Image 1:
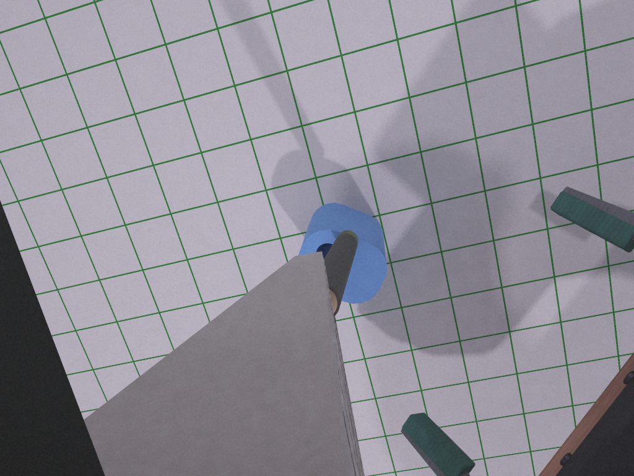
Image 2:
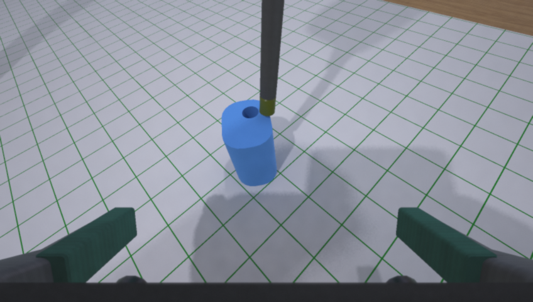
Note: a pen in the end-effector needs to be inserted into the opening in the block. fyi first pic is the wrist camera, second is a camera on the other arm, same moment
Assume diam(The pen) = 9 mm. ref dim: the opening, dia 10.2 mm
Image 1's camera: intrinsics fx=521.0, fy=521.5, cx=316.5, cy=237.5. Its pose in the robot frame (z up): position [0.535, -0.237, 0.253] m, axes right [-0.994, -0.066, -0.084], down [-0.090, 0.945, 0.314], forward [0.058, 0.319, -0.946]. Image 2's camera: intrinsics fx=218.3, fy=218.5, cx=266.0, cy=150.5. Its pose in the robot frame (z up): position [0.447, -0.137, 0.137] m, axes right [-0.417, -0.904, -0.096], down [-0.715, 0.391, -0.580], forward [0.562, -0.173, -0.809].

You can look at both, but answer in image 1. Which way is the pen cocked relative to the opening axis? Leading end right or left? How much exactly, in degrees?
right, 3°

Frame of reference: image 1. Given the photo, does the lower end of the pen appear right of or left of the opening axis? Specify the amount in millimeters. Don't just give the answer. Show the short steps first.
Leading end at [347, 240], opening at [327, 254]
Gap along the axis ≈ 2.4 mm
Pushed straight in, it lands at [347, 238]
Its miss has a component of 17.7 px right
Scale that way ≈ 2.37 px/mm
Offset = 17.7 / 2.37 = 7.5 mm
Answer: right, 7.5 mm

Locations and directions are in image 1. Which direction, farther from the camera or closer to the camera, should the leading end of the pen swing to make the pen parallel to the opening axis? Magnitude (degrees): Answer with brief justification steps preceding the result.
Leading end at [347, 240]
50 mm back along its center line: [337, 263]
If it were straight, that would be at [343, 289]
The difference has a component of 24.5 px closer to the camera
At about 2.87 px/mm, that's 24.5 / 2.87 = 8.5 mm
Its tail end leans asin(8.5 / 50) = 10° that way, so its leading end points farther from the camera
Answer: closer, 10°

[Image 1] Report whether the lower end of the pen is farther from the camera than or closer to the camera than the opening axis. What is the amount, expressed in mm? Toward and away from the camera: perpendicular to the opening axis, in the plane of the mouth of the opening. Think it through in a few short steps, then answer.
Image 1: leading end at [347, 240], opening at [327, 254]
Image 2: leading end at [267, 112], opening at [250, 112]
Let g be the gap along the axis, d the offset away from image 1's camera, and s the offset to the right in image 1
s ≈ 7.5 mm
In image 1 it looks -7.2 mm out along the axis: 0.35 g + 0.94 d - 0.05 s = -7.2
In image 2 it looks -2.2 mm out along the axis: 0.73 g - 0.13 d - 0.67 s = -2.2
Solving: g = 2.4 mm, d = -8.2 mm
Answer: closer, 8.2 mm
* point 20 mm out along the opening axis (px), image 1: [324, 272]
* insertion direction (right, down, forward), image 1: [0.08, -0.31, 0.95]
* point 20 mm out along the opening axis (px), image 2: [244, 85]
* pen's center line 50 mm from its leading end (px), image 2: [272, 15]
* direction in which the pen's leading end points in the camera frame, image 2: [-0.04, 0.67, 0.74]
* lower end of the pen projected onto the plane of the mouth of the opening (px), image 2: [267, 115]

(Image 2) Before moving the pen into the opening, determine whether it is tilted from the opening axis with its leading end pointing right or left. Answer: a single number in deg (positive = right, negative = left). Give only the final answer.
-9
